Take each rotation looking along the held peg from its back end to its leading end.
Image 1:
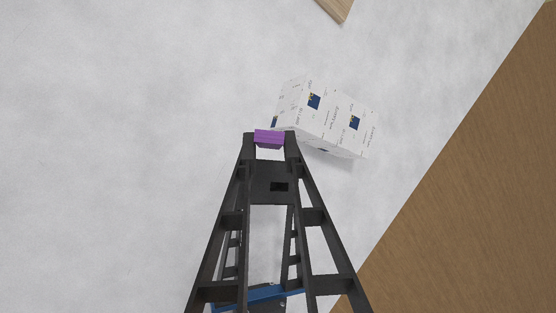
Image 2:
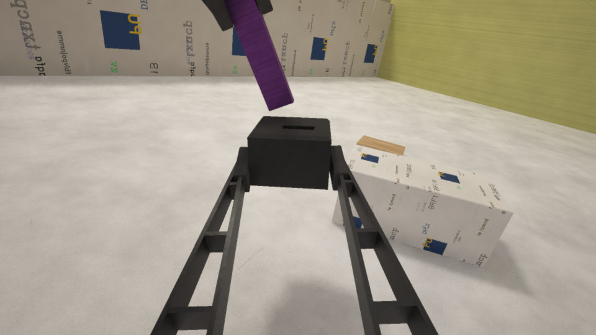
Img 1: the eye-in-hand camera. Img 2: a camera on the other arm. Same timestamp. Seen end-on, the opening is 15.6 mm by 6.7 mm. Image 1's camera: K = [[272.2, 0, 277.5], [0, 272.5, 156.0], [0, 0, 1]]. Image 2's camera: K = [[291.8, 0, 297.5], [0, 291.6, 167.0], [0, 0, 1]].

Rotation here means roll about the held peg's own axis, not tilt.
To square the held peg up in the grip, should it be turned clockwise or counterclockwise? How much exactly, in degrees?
8° counterclockwise
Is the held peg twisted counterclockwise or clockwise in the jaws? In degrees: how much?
8° clockwise
